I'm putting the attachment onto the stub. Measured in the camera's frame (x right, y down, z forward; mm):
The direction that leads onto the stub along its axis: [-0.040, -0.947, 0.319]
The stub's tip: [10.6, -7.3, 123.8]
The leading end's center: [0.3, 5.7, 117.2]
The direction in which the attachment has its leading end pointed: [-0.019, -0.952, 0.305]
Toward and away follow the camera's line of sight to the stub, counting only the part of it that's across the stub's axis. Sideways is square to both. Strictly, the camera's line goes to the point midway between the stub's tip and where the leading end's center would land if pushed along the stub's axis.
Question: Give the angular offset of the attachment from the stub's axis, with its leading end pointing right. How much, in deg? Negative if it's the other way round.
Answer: 1

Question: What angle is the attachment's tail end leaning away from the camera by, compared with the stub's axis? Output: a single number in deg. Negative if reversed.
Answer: 1

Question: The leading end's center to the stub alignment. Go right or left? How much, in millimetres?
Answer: right, 10.7 mm

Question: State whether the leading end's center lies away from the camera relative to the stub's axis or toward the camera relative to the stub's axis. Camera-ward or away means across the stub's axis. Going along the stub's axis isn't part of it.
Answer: toward
